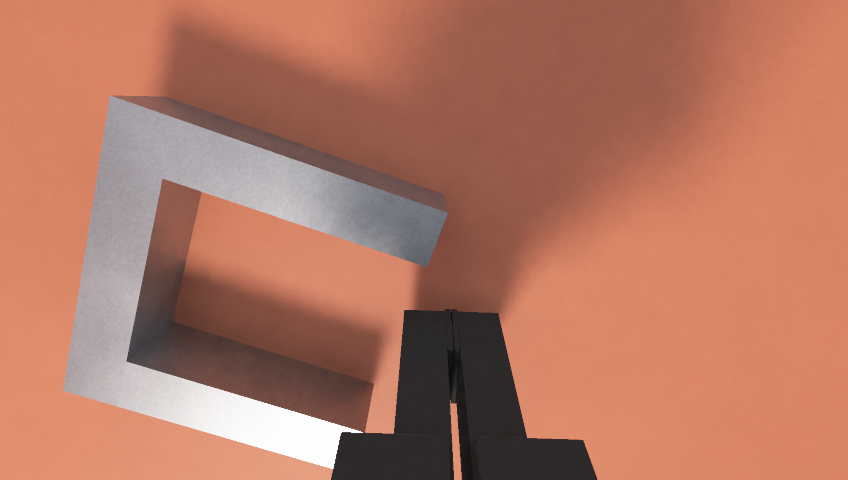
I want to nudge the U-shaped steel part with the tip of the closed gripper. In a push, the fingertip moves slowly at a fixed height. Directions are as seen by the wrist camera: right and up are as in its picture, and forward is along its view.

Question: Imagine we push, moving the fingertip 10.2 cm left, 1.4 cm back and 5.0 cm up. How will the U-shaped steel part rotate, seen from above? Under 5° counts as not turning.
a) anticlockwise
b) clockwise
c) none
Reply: a
